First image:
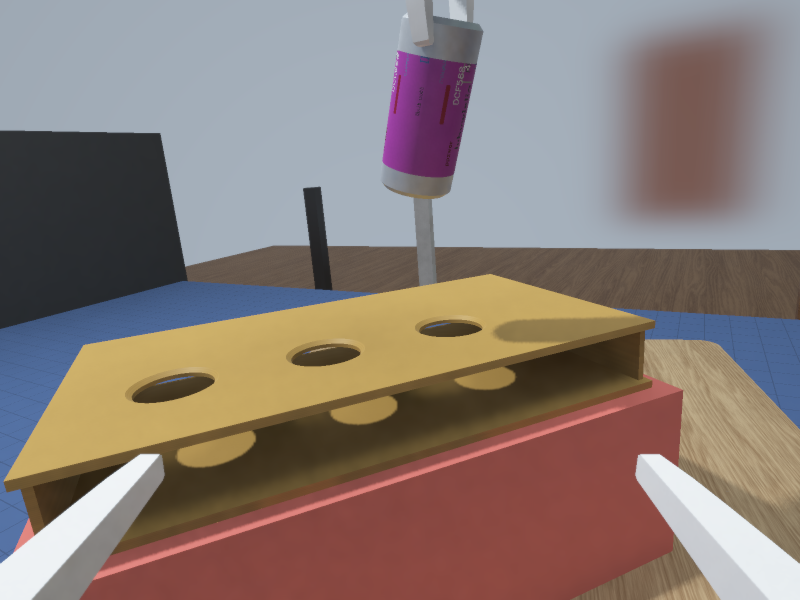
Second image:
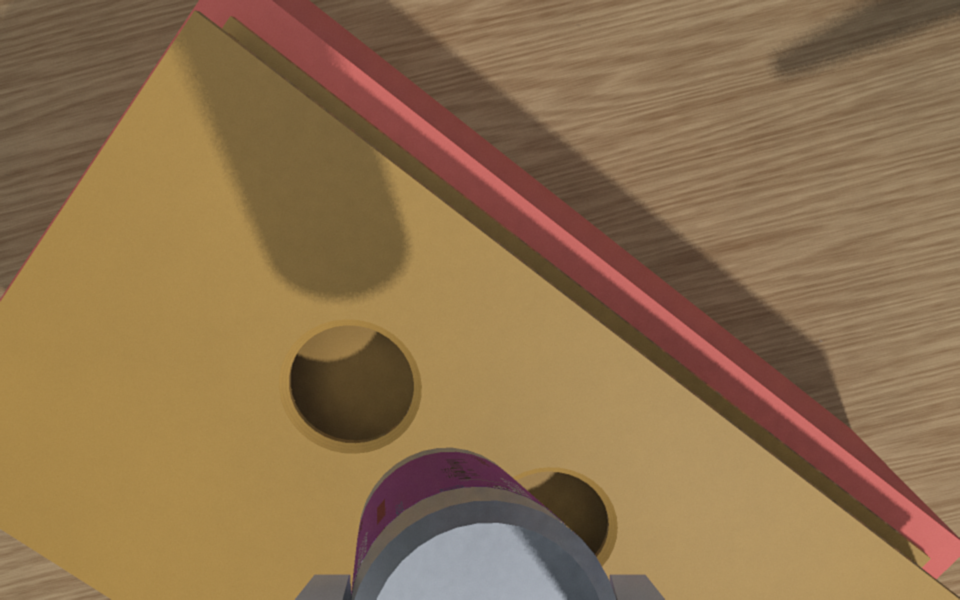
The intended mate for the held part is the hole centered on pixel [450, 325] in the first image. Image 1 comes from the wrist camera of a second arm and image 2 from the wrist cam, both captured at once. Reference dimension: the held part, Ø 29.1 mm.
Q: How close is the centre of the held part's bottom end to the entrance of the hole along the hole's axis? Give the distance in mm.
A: 66 mm
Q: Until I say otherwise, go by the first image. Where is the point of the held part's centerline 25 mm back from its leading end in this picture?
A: (425, 125)
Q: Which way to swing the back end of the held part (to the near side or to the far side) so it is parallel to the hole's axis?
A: far side
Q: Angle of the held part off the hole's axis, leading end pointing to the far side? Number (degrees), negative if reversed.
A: 14
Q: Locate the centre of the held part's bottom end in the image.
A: (414, 188)
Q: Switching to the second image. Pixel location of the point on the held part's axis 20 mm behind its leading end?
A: (454, 558)
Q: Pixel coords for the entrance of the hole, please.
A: (350, 387)
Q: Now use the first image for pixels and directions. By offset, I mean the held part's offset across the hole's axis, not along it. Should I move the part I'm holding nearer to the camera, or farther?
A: I should move it farther.
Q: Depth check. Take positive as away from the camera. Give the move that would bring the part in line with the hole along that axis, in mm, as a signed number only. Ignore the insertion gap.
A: +22
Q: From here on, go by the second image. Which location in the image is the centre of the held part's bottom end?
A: (444, 532)
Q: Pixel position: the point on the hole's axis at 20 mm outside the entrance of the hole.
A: (337, 420)
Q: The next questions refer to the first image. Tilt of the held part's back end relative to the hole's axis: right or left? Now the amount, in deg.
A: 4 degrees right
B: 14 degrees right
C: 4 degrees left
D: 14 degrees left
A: B
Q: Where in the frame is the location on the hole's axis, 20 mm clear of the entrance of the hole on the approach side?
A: (448, 284)
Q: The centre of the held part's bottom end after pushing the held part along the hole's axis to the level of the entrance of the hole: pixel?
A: (425, 342)
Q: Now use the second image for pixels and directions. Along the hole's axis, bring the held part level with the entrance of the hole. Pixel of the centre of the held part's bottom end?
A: (455, 392)
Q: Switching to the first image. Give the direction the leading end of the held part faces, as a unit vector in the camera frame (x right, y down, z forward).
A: [-0.15, 0.86, 0.48]
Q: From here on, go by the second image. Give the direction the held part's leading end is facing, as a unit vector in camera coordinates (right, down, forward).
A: [-0.11, 0.06, 0.99]
